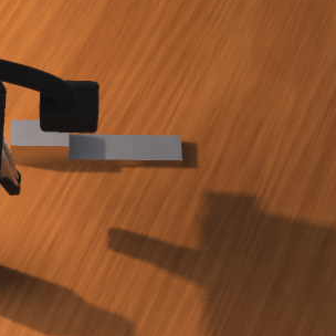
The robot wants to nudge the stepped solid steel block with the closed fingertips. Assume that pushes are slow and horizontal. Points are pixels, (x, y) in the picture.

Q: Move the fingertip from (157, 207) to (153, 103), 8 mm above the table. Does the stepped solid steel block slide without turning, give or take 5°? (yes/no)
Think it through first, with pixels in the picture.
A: In the picture, it goes mostly up.
The center of mass is at (72, 145).
The push's line passes right of the center of mass.
Pushing up, right of the center of mass, turns it counterclockwise.
Answer: no
